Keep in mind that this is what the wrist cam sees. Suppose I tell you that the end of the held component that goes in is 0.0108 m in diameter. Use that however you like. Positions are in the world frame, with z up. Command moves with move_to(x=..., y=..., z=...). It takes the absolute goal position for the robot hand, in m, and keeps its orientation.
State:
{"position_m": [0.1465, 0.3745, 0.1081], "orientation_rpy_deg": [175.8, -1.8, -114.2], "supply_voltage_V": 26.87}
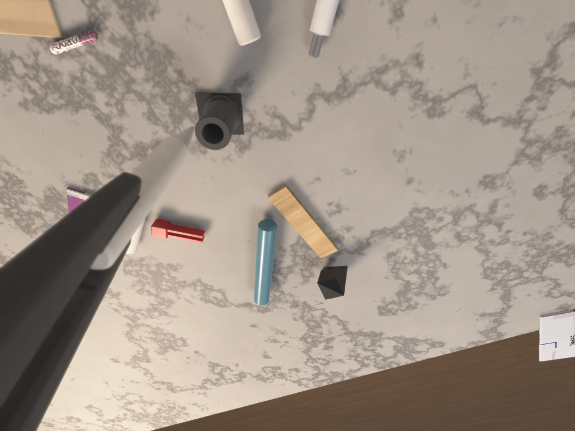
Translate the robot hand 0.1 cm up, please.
move_to(x=0.1465, y=0.3745, z=0.1091)
